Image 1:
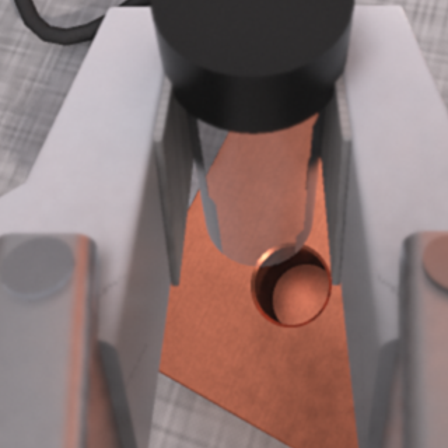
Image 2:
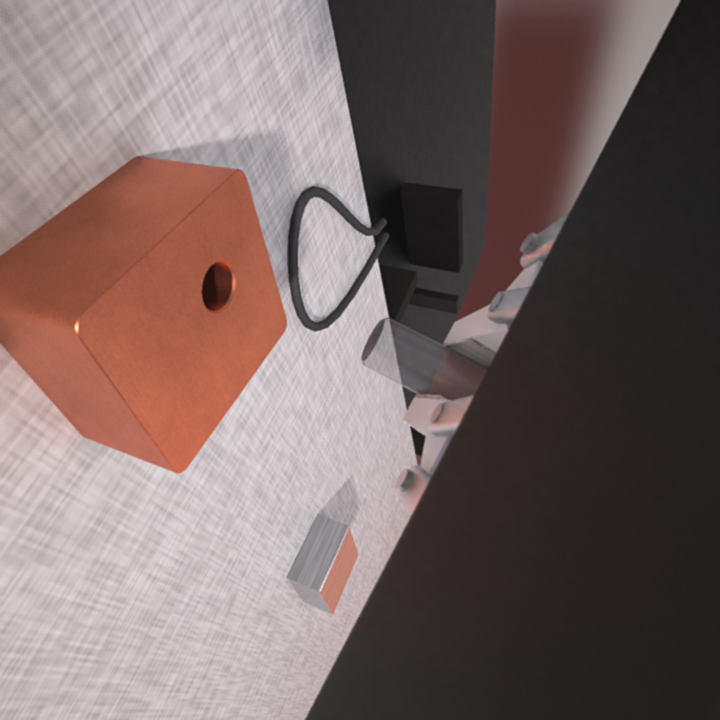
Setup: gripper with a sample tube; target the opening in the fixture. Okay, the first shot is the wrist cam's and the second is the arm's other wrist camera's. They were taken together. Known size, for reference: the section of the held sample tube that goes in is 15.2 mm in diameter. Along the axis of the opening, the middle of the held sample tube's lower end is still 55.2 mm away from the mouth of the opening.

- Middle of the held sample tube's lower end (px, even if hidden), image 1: (259, 216)
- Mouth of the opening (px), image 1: (290, 284)
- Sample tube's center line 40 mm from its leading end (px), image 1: (254, 42)
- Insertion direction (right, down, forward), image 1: [0.20, 0.44, 0.87]
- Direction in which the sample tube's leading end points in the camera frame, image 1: [0.01, 0.60, 0.80]
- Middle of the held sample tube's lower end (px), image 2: (373, 340)
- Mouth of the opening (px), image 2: (219, 287)
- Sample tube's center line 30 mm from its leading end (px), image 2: (469, 389)
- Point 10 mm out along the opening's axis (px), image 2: (245, 293)
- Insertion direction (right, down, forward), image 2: [-0.91, -0.23, 0.34]
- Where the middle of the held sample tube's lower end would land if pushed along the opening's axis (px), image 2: (213, 301)
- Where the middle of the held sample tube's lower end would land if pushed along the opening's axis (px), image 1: (315, 283)
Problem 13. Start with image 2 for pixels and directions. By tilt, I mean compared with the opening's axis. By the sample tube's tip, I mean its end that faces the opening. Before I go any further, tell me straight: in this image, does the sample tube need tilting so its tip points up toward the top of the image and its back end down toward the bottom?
No
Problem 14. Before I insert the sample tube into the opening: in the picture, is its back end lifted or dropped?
Dropped
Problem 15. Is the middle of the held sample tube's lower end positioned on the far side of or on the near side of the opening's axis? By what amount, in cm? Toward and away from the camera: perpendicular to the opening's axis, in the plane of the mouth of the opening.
Near side, 0.1 cm
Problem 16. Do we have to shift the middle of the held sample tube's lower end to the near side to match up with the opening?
No
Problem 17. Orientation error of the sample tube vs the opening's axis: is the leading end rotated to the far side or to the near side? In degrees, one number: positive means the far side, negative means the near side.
-7
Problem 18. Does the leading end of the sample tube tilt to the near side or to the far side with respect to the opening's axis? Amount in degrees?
Near side, 7°
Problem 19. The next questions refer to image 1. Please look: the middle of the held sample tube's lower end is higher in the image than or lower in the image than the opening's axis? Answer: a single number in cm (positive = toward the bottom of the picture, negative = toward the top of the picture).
0.0
